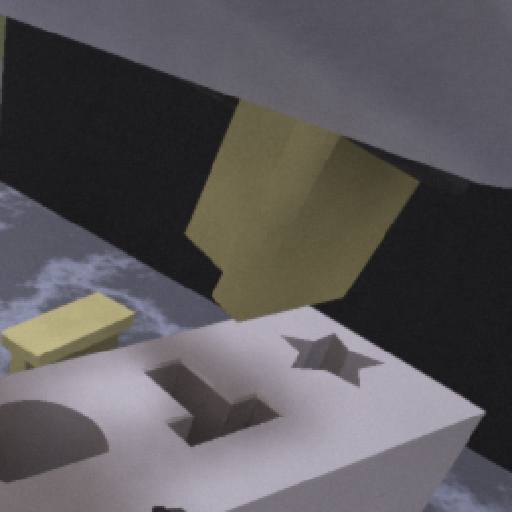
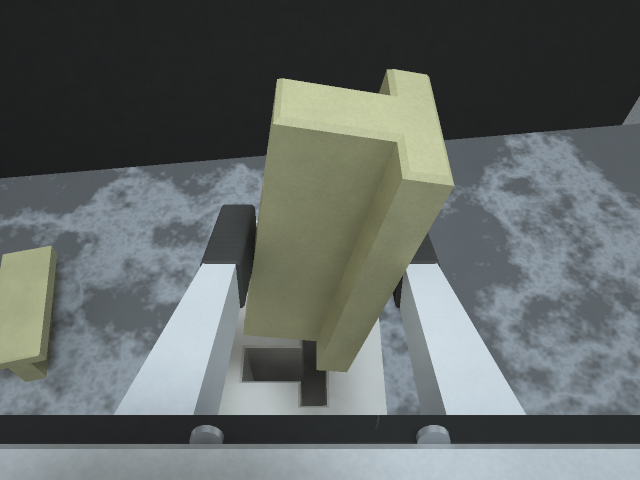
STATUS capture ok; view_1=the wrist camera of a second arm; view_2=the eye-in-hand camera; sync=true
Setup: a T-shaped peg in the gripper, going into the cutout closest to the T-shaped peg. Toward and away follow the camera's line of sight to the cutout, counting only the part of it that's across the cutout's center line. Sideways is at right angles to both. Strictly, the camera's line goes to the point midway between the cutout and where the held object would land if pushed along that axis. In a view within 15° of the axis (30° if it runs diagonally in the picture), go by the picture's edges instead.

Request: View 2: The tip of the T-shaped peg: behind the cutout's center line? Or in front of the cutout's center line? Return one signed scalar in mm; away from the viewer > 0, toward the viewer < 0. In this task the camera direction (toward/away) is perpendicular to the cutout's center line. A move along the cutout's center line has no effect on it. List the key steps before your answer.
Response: View 2: leading end at (295, 321), cutout at (284, 363)
View 1: leading end at (244, 271), cutout at (198, 395)
Let g be the gap along the axis, d the offset away from view 2's camera, and s the offset to the right in view 2
s ≈ 5.9 mm
In view 2 it looks 13.4 mm out along the axis: 0.4 g + 0.92 d - 0.03 s = 13.4
In view 1 it looks 34.6 mm out along the axis: 0.83 g + 0.47 d - 0.3 s = 34.6
Solving: g = 47.0 mm, d = -5.7 mm
Answer: -5.7
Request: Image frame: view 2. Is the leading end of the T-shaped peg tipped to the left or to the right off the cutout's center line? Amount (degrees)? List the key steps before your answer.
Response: Leading end at (295, 321)
50 mm back along its center line: (322, 235)
If it were straight, that would be at (288, 235)
The difference has a component of 33.6 px to the right
At about 3.66 px/mm, that's 33.6 / 3.66 = 9.2 mm
Its top leans asin(9.2 / 50) = 11° that way, so its leading end points to the left
Answer: 11° left
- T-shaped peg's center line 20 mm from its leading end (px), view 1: (279, 204)
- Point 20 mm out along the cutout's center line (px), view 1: (215, 341)
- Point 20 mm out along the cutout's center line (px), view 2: (282, 343)
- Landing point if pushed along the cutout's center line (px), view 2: (299, 373)
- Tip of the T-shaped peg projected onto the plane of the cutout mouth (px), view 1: (201, 410)
